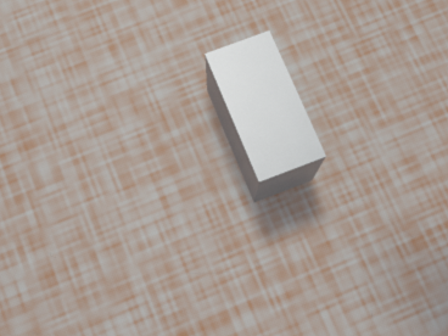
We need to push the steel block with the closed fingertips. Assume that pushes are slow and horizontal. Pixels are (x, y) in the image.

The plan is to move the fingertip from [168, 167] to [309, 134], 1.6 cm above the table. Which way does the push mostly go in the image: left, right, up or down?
right

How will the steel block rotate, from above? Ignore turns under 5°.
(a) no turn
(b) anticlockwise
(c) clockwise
b
